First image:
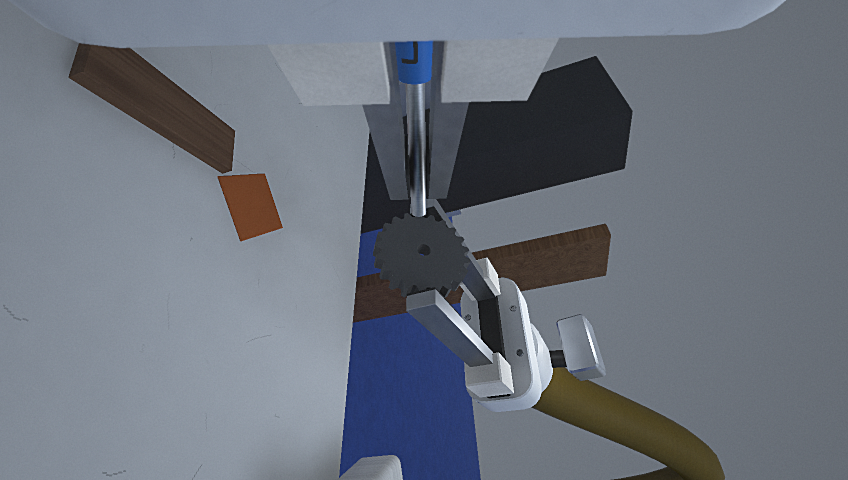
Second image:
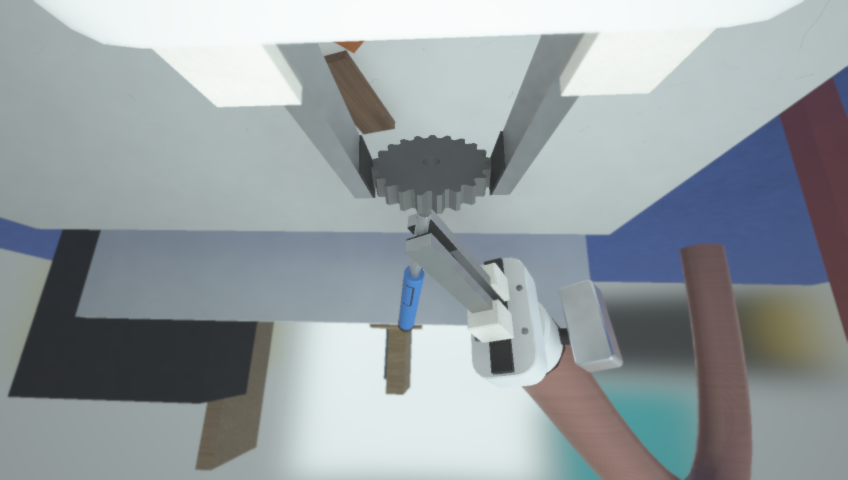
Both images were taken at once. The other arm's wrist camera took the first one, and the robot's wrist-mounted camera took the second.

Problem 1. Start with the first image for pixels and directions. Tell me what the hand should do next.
Tilt the gripped gear's back end 14° to the right and 8° toward the viewer, pivoting on its leading end. Shift the gripped gear 2.0 mm to the left and 0.6 mm away from the viewer. Then guide it straight on.
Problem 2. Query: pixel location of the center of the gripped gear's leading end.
[423, 249]
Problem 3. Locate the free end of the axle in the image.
[418, 212]
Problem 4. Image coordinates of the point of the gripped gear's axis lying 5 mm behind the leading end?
[421, 255]
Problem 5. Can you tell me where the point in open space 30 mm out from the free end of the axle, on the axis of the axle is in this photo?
[420, 255]
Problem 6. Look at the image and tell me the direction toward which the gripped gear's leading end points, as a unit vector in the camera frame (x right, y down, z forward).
[0.23, -0.60, -0.77]
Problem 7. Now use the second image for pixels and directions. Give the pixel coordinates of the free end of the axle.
[424, 211]
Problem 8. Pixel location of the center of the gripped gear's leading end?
[431, 179]
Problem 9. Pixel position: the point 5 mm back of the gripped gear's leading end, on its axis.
[431, 169]
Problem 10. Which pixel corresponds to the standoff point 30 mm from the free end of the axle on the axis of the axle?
[431, 167]
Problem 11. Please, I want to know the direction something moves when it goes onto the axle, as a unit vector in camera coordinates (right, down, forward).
[-0.10, 0.57, 0.82]
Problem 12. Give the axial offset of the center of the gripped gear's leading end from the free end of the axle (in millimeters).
24.9
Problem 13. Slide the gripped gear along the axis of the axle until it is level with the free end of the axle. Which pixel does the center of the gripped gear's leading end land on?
[425, 215]
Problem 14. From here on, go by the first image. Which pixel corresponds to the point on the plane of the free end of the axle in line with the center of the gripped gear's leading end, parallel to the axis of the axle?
[423, 212]
